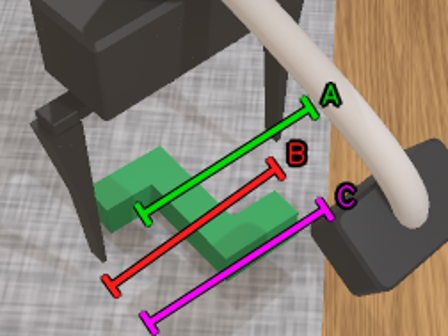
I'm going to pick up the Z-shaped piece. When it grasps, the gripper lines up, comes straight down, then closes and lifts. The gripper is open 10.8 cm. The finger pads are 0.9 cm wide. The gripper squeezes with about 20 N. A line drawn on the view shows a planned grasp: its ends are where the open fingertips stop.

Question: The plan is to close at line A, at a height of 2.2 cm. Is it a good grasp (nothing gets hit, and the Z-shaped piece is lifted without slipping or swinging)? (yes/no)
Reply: no
